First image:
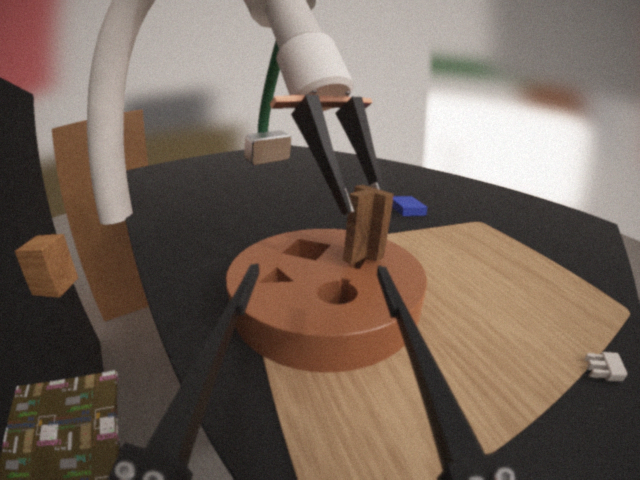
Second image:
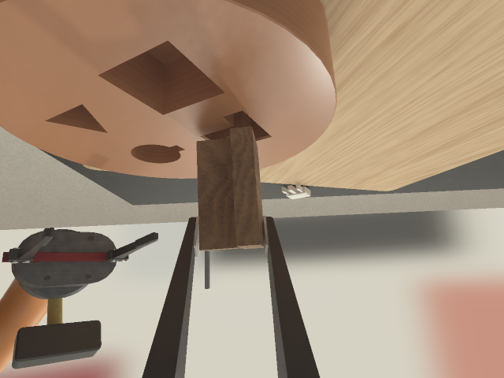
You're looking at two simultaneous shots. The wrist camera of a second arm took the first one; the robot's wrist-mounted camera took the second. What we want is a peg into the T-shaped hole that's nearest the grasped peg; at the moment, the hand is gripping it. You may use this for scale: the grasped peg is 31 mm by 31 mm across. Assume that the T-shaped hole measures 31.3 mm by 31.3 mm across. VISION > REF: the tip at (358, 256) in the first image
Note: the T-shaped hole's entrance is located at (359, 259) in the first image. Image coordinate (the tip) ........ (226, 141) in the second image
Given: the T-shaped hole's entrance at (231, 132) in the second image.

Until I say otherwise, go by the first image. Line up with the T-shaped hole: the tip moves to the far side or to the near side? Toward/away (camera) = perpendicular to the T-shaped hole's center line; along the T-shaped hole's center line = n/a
far side
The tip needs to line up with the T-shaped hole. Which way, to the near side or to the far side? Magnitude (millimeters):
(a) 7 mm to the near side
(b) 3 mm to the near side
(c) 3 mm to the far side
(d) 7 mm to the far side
c
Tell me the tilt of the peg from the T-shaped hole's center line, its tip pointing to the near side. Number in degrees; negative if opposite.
-1
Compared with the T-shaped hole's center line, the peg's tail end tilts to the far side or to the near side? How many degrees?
1 degree to the near side
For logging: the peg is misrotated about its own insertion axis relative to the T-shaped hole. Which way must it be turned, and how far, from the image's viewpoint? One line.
counterclockwise 21 degrees
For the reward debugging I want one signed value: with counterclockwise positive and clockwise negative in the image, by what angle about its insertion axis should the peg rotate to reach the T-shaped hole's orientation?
21°
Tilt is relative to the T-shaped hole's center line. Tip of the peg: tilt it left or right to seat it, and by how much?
Right by 3°
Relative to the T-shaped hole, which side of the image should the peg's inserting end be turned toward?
Right
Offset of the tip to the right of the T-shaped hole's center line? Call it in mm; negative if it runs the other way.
-1
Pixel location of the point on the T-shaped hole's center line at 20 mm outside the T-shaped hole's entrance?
(360, 238)
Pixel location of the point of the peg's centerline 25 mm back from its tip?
(362, 229)
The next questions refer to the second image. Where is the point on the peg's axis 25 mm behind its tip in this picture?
(229, 186)
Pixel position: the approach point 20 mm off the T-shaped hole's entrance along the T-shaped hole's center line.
(232, 167)
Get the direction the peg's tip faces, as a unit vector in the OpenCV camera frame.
[-0.06, -0.97, 0.22]
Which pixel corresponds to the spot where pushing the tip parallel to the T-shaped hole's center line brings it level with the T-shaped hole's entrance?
(226, 134)
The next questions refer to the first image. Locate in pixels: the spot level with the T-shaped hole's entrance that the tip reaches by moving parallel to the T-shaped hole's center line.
(358, 260)
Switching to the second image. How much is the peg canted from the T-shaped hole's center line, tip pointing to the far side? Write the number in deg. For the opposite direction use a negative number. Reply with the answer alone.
-3
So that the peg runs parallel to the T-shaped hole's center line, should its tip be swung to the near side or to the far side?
far side
